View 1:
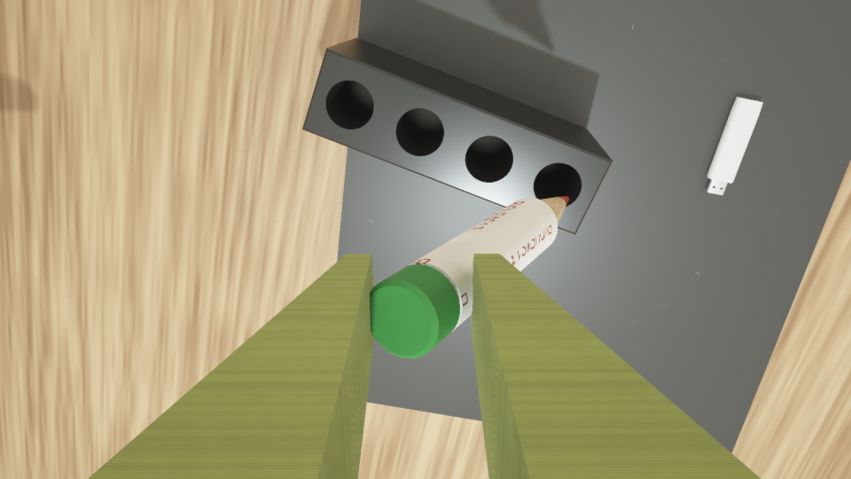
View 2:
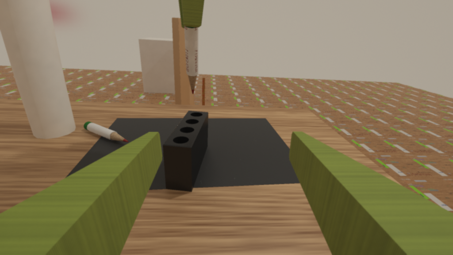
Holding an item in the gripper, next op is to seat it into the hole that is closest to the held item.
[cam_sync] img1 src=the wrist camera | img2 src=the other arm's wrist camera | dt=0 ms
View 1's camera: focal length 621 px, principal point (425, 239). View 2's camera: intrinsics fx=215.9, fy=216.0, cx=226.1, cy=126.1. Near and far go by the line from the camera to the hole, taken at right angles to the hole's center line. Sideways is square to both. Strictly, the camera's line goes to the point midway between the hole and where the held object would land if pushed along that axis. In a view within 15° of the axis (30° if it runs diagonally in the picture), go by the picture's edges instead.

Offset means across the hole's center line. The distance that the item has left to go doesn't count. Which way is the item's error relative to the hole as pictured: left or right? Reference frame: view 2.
Left
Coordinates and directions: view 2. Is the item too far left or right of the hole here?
left
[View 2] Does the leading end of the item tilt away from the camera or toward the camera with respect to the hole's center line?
away
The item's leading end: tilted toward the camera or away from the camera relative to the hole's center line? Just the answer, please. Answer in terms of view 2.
away
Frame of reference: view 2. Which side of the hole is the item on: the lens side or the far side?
the lens side
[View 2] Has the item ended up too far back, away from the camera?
No
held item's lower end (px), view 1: (566, 198)
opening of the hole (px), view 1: (557, 186)
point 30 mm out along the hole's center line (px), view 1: (567, 210)
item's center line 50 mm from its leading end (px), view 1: (514, 236)
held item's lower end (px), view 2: (192, 93)
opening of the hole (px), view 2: (196, 114)
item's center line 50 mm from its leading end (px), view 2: (192, 64)
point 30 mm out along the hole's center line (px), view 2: (196, 95)
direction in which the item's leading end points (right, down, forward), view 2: [-0.10, 0.67, 0.74]
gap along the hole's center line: 33.7 mm
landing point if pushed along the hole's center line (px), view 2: (193, 114)
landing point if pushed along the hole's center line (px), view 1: (555, 172)
